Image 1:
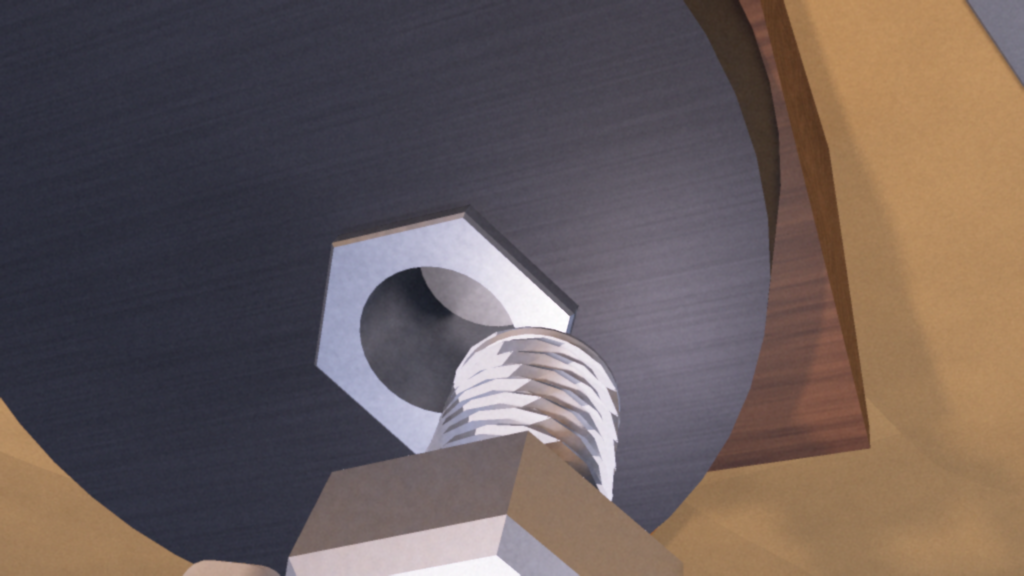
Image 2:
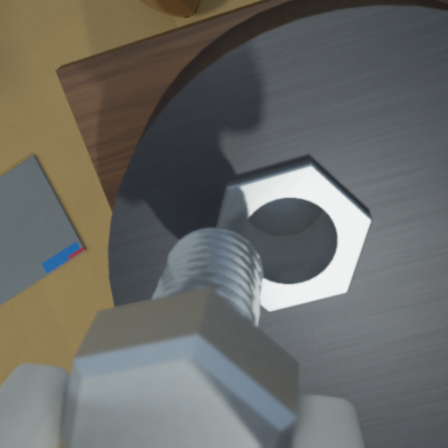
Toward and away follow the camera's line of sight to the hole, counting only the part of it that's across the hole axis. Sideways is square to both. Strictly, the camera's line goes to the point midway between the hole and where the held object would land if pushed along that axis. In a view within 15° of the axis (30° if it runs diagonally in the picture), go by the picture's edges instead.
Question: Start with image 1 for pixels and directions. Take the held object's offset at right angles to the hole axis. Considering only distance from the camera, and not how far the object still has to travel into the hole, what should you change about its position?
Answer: Move it farther from the camera

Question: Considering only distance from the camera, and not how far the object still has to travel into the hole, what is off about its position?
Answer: It is too close to the camera

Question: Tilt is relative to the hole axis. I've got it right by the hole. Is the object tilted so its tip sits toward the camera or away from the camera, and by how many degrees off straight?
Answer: Tip away from the camera, 3°

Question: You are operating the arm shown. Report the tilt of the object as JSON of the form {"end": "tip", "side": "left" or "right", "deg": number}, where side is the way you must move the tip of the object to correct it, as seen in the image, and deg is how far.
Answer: {"end": "tip", "side": "right", "deg": 4}

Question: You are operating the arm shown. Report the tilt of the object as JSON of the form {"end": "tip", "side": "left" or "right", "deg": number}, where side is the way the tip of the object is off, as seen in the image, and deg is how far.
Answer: {"end": "tip", "side": "left", "deg": 4}

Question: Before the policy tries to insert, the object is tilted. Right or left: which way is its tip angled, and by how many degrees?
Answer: Left, 4 degrees

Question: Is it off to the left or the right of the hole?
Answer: right
